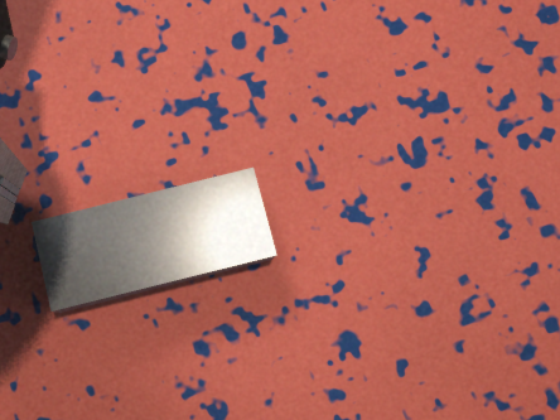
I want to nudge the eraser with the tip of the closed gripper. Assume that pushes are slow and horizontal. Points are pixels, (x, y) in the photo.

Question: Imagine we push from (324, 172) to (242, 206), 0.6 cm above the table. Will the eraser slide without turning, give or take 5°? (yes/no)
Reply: yes
